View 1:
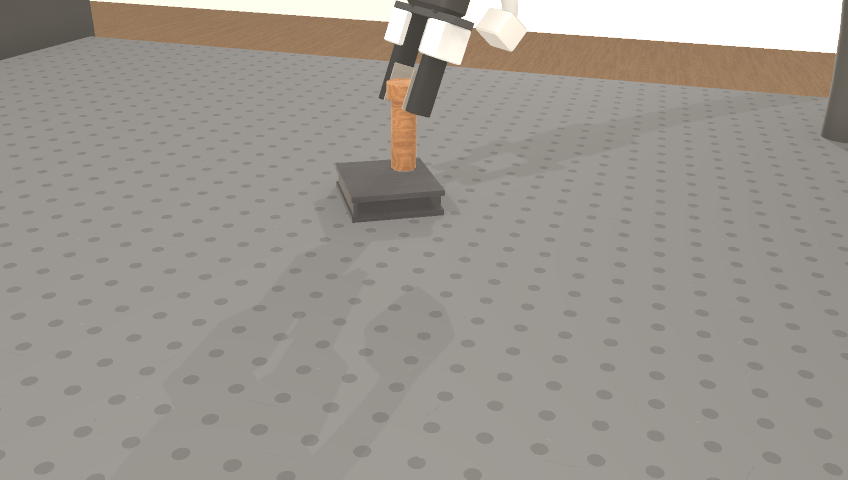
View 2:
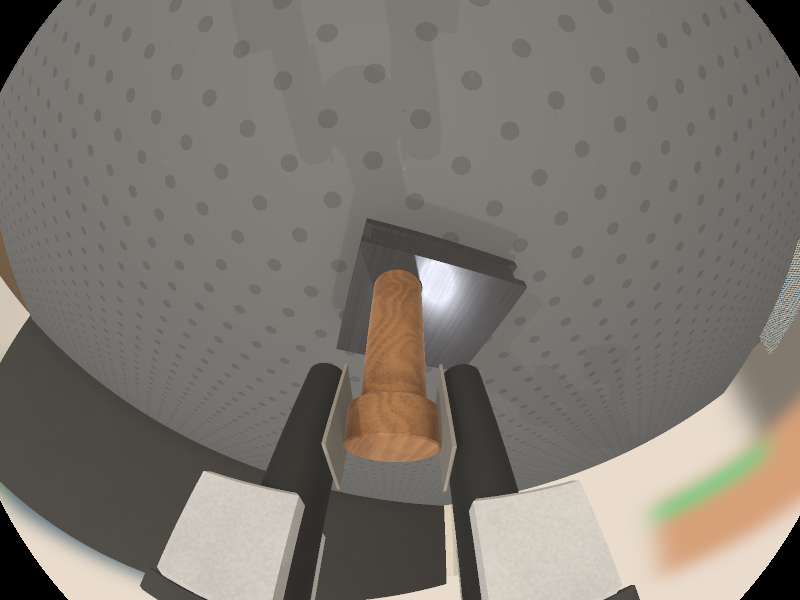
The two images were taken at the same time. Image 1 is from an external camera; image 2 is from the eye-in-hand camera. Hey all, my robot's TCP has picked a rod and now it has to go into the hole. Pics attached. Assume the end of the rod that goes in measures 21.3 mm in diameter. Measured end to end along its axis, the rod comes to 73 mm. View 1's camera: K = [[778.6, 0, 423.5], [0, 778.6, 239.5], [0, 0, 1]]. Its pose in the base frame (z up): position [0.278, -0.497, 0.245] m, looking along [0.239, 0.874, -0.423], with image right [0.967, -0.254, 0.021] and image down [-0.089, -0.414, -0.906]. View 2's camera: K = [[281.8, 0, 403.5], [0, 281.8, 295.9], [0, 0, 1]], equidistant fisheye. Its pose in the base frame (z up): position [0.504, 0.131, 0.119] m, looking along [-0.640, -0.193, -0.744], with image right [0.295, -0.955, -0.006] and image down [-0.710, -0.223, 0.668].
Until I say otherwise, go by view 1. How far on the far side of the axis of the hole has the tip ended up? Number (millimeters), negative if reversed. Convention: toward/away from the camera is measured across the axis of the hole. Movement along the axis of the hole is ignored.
0.3
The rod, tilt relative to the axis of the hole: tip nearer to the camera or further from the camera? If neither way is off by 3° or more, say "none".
none
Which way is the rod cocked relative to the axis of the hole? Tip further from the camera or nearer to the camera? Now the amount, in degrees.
0°
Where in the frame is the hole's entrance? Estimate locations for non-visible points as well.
[403, 167]
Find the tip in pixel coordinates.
[403, 166]
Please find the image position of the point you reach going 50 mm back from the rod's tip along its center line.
[404, 109]
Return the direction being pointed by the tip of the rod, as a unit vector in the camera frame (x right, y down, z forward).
[-0.02, 0.91, 0.42]
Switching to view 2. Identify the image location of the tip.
[397, 288]
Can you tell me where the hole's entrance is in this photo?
[398, 288]
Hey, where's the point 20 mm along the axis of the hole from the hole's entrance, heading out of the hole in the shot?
[397, 320]
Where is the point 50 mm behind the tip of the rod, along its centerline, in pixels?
[394, 386]
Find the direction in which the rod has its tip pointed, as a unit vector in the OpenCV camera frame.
[0.01, -0.67, 0.74]
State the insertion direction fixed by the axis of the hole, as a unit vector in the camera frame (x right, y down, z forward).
[0.01, -0.67, 0.74]
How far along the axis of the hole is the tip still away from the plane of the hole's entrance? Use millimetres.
0.2 mm
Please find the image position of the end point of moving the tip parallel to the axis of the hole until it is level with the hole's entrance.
[397, 288]
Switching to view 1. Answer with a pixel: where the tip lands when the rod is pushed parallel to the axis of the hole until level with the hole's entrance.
[403, 167]
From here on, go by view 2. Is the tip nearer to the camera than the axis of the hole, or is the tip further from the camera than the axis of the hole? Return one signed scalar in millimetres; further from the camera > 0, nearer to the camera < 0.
-0.3
